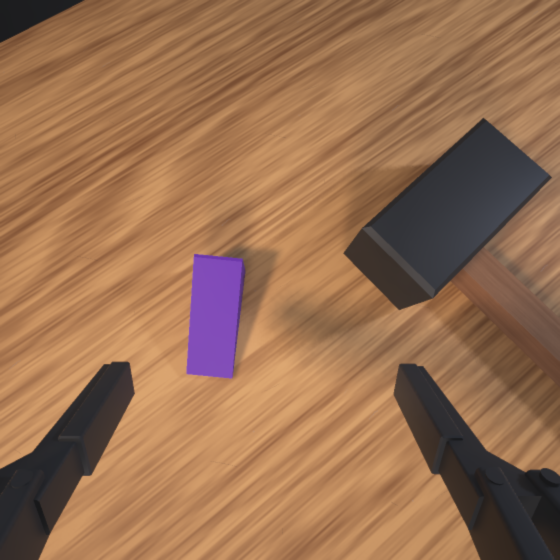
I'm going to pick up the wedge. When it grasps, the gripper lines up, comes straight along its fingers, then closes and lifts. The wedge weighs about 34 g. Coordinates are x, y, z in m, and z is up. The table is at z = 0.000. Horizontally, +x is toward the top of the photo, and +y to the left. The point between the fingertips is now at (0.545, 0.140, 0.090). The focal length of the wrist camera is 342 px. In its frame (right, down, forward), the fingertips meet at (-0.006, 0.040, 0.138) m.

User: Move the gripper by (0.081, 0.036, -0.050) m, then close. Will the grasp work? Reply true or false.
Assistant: false
